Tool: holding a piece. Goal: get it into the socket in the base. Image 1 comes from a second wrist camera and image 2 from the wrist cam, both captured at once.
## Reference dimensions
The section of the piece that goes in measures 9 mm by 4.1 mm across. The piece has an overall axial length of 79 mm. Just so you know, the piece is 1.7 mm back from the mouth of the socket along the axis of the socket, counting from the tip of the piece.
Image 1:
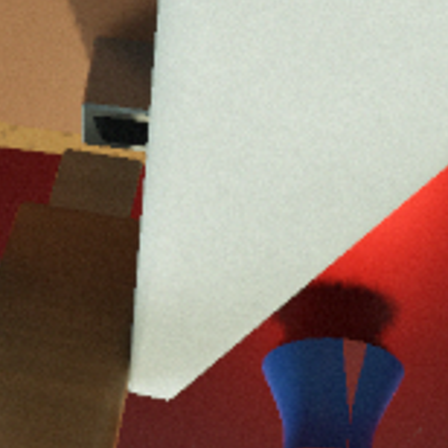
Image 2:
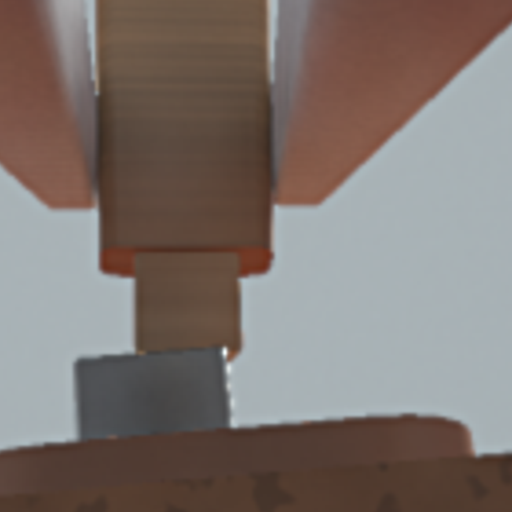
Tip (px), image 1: [103, 164]
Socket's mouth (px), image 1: [134, 132]
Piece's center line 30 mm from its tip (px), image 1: [40, 405]
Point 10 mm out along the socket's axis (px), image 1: [122, 209]
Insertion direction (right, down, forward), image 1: [0.16, -0.89, 0.43]
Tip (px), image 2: [187, 358]
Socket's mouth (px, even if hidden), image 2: [150, 364]
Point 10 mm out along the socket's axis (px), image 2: [141, 249]
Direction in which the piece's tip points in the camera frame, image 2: [0.01, 0.90, -0.45]
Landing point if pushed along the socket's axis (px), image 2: [189, 377]
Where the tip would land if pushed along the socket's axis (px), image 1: [105, 152]
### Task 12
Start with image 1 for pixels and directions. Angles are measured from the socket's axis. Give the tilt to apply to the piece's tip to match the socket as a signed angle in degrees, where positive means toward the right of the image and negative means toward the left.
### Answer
-4°
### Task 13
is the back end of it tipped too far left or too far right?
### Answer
left
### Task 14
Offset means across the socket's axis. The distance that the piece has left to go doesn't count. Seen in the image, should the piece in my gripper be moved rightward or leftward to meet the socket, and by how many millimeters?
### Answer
Rightward, 3 mm
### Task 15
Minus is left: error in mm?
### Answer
-3 mm
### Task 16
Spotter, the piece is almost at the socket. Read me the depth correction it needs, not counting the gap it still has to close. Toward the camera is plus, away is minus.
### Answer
+4 mm
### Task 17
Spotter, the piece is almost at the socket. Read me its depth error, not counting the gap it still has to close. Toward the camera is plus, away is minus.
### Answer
-4 mm
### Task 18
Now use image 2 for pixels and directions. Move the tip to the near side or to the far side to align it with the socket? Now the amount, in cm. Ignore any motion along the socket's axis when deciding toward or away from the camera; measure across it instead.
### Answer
Near side, 0.4 cm
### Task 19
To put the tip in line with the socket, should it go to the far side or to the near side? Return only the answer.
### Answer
Near side
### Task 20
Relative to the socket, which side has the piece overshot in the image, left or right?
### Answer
Right
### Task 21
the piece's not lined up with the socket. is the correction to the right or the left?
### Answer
to the left
